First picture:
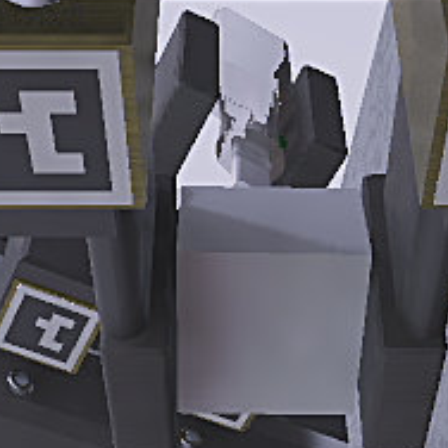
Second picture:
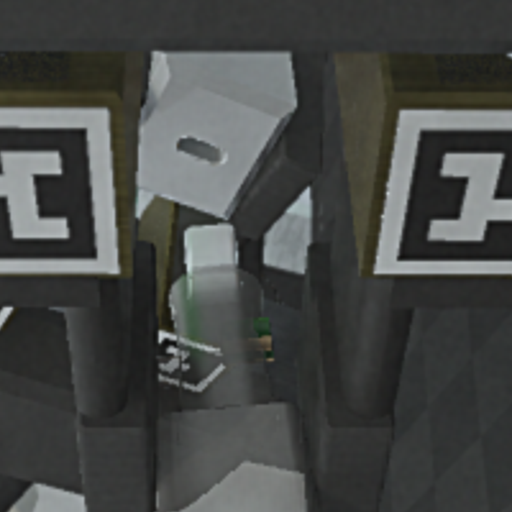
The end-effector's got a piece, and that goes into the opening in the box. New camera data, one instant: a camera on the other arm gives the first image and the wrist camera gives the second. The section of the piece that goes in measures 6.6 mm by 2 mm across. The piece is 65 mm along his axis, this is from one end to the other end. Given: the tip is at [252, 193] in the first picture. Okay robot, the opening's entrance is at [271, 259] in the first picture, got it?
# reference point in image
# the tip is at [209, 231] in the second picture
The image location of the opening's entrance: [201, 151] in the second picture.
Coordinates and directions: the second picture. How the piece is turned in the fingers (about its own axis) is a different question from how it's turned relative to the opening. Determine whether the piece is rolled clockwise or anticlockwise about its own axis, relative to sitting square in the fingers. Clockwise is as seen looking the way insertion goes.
anticlockwise
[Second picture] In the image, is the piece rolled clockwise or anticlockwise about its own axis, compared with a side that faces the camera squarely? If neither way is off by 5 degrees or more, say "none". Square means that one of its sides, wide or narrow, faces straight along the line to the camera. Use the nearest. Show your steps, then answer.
Across its tip, its midline runs from [184, 233] to [234, 229]
Square to the camera, that would run from [184, 234] to [234, 228]
So it's rolled about 1° clockwise
So: none
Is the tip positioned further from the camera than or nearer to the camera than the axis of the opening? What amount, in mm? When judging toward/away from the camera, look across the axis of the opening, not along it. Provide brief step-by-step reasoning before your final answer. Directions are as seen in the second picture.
The second picture: tip at [209, 231], opening at [201, 151]
The first picture: tip at [252, 193], opening at [271, 259]
Let g be the gap along the axis, d the offset away from the second picture's camera, and s the offset to the right in the second picture
s ≈ 0.5 mm
In the second picture it looks 10.2 mm out along the axis: 0.59 g + 0.81 d = 10.2
In the first picture it looks -2.3 mm across the axis (right is positive): 0.54 d + 0.84 s = -2.3
Solving: g = 24.2 mm, d = -5.0 mm
So: nearer, 5.0 mm
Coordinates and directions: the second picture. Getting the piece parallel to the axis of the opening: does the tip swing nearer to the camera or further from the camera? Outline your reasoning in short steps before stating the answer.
Tip at [209, 231]
30 mm back along its center line: [225, 391]
If it were straight, that would be at [217, 402]
The difference has a component of 10.5 px nearer to the camera
At about 6.03 px/mm, that's 10.5 / 6.03 = 1.7 mm
Its tail end leans asin(1.7 / 30) = 3° that way, so its tip points further from the camera
So: nearer
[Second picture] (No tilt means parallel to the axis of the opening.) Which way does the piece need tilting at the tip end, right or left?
Right
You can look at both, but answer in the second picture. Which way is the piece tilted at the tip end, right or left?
Left
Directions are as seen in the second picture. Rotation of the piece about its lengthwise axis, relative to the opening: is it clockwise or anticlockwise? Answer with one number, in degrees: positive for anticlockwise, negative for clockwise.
29
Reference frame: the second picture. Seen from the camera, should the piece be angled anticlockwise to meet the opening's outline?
No
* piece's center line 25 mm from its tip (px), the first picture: [249, 125]
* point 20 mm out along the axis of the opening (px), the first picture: [267, 179]
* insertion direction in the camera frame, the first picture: [0.01, 0.60, -0.80]
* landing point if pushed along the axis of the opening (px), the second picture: [204, 122]
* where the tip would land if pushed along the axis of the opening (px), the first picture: [255, 290]
